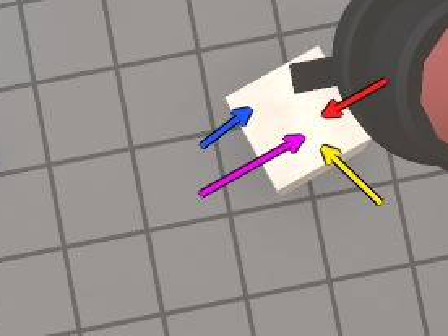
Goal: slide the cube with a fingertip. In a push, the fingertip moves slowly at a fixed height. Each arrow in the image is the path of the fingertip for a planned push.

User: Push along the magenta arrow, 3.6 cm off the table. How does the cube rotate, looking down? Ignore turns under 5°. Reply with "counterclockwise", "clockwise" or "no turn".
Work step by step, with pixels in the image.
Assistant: The push goes from (202, 193) to (300, 138).
In the image, it goes mostly right.
The center of mass is at (298, 125).
The push's line passes below the center of mass.
Pushing right, below the center of mass, turns it counterclockwise.
Answer: counterclockwise
